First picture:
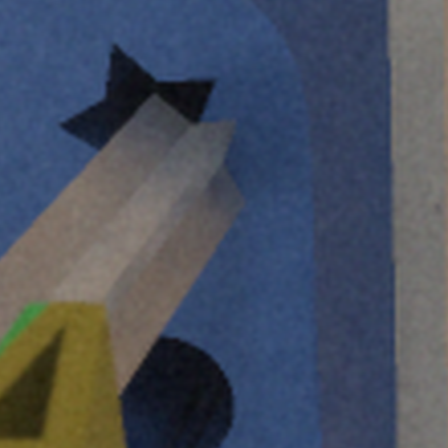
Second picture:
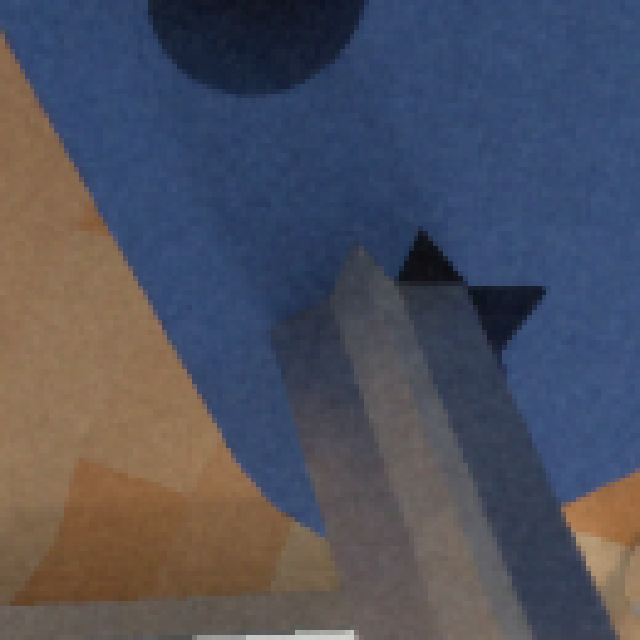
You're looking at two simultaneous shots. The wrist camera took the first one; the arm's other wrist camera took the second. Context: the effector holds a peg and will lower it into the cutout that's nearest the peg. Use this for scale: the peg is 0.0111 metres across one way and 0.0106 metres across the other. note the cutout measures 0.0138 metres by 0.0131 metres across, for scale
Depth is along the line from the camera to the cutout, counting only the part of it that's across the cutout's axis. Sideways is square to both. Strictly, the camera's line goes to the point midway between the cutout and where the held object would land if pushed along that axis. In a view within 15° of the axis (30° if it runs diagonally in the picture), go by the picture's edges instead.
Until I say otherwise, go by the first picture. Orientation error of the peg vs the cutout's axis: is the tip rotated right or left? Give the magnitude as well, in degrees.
0°

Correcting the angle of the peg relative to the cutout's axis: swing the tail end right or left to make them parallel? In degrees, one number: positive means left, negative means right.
0

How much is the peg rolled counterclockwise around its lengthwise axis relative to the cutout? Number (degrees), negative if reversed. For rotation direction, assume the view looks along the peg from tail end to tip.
2

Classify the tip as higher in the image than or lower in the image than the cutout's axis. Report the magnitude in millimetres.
Lower, 2.6 mm

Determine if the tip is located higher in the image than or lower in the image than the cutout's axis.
Lower

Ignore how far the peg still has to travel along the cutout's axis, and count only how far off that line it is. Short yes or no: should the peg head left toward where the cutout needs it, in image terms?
Yes

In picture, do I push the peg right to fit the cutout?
No
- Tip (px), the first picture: (183, 161)
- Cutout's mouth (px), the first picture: (146, 128)
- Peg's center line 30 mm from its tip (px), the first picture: (90, 279)
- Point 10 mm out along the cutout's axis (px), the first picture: (117, 163)
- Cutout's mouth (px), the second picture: (432, 345)
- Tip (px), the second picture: (369, 332)
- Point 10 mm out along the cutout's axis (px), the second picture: (463, 422)
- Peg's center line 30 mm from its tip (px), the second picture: (462, 595)
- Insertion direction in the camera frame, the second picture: [-0.02, -0.55, 0.83]
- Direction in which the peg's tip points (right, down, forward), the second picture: [-0.03, -0.56, 0.83]
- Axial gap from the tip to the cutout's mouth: 0.2 mm
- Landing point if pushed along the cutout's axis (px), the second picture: (368, 331)
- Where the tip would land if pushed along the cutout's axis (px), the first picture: (184, 161)
